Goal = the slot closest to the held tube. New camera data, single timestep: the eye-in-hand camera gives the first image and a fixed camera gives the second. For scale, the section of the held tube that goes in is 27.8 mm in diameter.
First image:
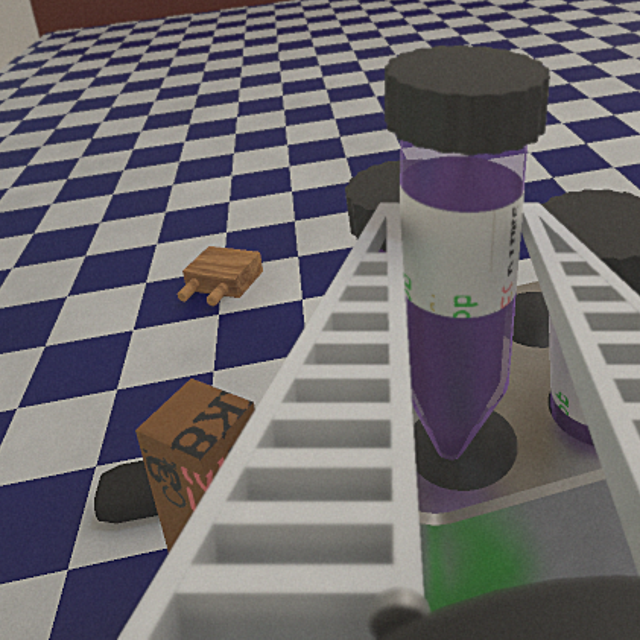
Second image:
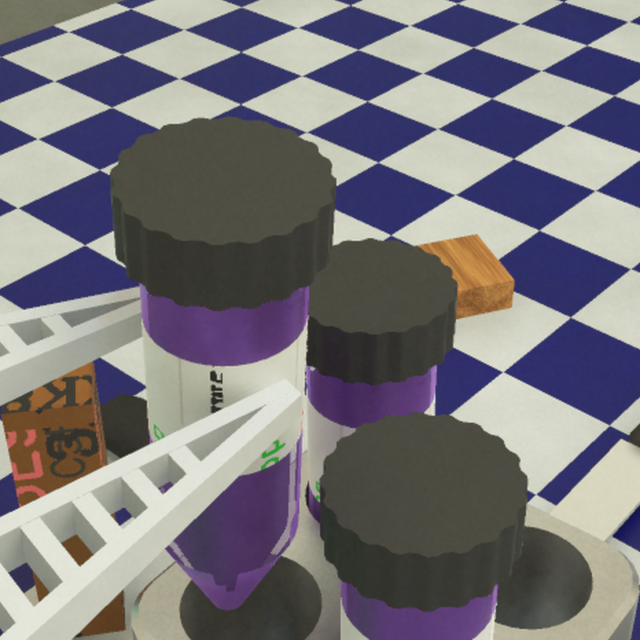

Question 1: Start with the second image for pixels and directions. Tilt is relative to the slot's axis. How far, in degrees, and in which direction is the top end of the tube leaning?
2° to the right

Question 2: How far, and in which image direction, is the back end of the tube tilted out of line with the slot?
2° to the right

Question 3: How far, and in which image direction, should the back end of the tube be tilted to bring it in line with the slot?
2° to the left

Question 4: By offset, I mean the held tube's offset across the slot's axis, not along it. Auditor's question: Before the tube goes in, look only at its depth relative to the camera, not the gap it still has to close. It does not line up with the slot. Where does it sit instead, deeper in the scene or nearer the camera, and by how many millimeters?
Deeper in the scene, 1 mm

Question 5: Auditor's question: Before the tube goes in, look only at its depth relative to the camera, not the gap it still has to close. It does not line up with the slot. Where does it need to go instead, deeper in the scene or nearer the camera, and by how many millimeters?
Nearer the camera, 1 mm

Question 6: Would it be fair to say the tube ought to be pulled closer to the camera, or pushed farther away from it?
pulled

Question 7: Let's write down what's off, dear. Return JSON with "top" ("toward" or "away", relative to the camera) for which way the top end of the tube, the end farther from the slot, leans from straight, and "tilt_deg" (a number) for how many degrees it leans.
{"top": "toward", "tilt_deg": 5}

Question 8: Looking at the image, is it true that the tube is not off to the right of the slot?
Yes
